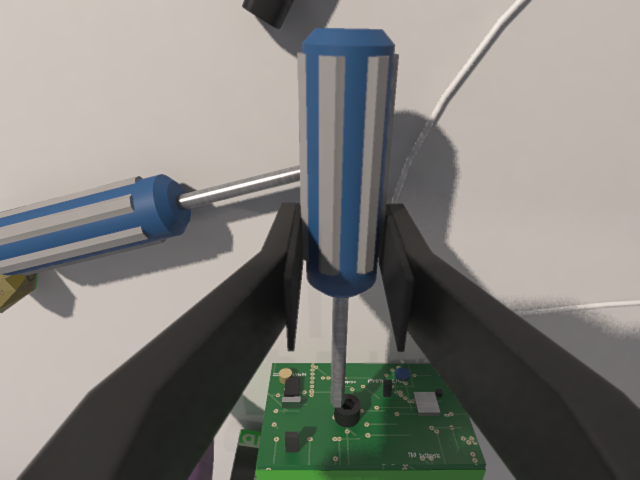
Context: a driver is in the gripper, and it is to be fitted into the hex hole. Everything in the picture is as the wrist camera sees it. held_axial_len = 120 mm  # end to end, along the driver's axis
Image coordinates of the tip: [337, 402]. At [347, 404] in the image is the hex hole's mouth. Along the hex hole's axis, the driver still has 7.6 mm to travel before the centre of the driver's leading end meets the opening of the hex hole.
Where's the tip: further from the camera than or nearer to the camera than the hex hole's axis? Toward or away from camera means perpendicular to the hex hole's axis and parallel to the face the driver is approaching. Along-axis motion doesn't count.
nearer
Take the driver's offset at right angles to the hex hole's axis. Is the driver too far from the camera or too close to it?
Too close to the camera, by 6 mm.
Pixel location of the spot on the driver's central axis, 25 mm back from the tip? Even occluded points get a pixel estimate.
[338, 351]
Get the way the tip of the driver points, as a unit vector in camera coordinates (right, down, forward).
[-0.02, 0.88, 0.48]
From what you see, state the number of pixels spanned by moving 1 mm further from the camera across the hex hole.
2.1
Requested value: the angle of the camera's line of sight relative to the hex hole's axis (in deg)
39.9
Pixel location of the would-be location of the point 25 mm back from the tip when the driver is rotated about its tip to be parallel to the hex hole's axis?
[338, 351]
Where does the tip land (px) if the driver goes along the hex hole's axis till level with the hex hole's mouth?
[336, 417]
